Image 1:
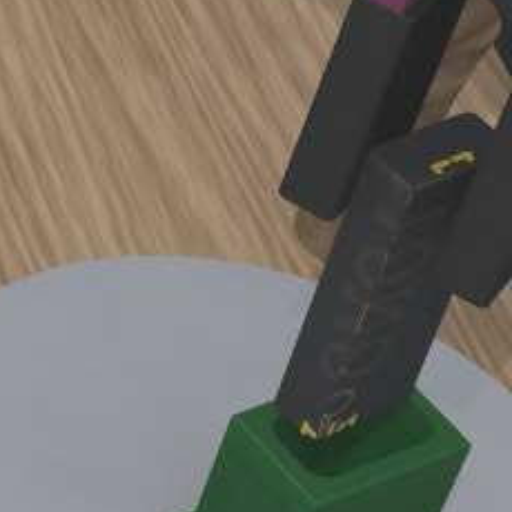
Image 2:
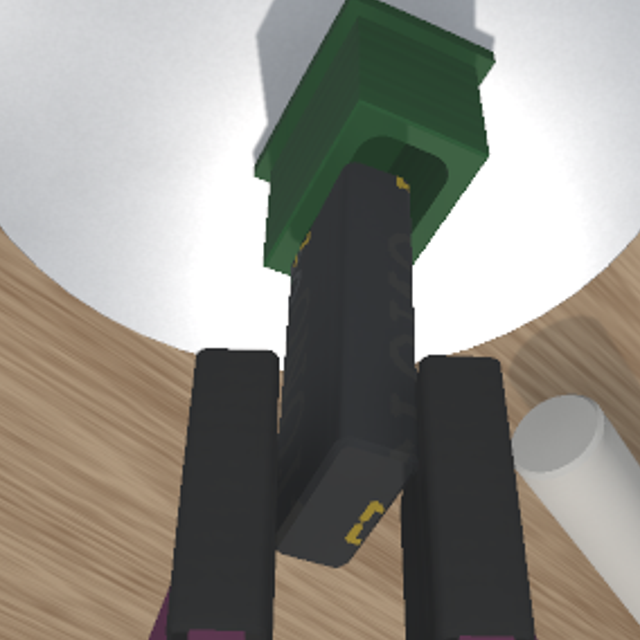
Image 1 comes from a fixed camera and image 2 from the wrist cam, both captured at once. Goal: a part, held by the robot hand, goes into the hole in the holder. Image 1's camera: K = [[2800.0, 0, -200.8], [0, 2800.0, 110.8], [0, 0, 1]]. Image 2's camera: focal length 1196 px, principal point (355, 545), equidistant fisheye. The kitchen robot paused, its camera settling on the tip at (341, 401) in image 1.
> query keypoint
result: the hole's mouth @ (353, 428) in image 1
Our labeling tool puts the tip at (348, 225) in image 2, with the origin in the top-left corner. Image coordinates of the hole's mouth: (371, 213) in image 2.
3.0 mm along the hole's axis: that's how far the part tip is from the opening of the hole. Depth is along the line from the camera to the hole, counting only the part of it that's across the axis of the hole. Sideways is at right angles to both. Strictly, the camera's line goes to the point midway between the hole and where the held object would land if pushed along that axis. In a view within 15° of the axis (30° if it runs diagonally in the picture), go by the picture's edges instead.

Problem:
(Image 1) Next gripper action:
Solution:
Twist the part 3 degrees clockwise, as seen from its back end. Shift the part 2.9 mm right. Then push it straight in.
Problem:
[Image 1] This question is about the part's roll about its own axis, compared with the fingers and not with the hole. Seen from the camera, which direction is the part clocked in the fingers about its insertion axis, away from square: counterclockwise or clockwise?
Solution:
clockwise
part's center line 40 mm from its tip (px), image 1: (428, 182)
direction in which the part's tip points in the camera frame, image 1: [-0.15, 0.76, 0.63]
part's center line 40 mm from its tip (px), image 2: (343, 465)
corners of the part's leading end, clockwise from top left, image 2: (350, 161), (406, 181), (346, 284), (294, 267)
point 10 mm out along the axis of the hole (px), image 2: (372, 262)
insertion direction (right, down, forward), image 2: [0.00, -0.79, 0.61]
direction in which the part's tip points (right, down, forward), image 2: [0.01, -0.80, 0.60]
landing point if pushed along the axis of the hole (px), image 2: (348, 211)
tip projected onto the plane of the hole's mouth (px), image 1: (335, 416)
